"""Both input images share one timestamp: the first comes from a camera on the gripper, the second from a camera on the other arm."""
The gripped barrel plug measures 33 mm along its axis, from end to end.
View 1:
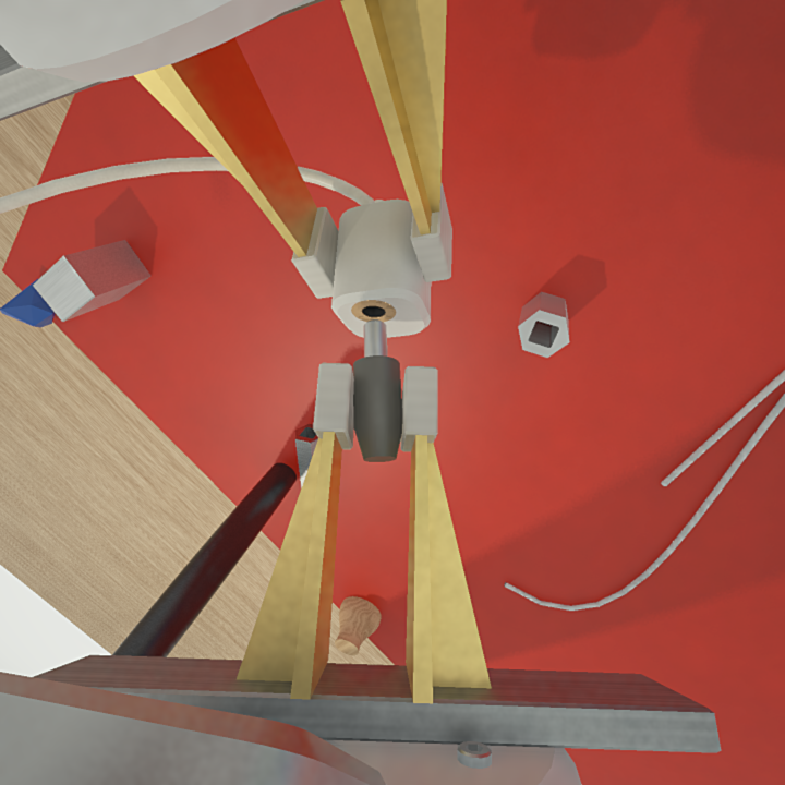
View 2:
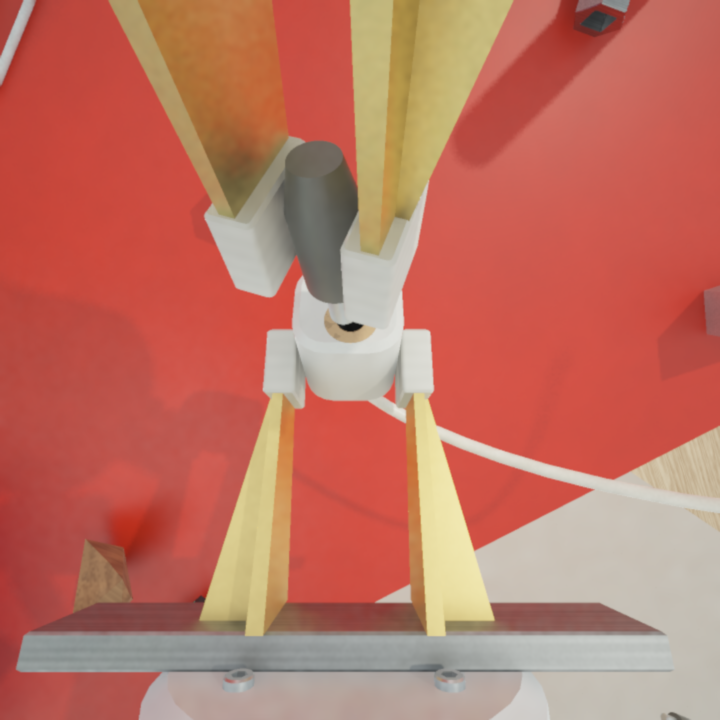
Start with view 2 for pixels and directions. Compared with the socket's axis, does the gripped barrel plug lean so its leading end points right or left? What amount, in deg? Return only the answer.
4.4° right
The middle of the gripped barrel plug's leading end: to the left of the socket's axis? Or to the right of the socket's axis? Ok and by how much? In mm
1.2 mm left
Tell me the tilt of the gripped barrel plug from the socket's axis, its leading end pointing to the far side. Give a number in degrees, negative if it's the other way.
-1.5
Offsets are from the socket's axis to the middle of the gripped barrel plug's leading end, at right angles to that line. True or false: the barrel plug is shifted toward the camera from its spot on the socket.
True
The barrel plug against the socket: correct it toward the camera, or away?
away
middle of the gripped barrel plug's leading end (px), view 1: (374, 323)
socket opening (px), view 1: (373, 311)
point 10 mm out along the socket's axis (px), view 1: (371, 348)
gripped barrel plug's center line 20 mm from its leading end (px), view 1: (377, 401)
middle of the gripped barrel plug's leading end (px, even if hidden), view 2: (344, 314)
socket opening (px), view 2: (350, 319)
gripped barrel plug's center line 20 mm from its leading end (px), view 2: (329, 238)
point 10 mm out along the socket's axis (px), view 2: (349, 289)
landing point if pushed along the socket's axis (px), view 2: (345, 326)
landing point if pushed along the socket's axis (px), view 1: (375, 307)
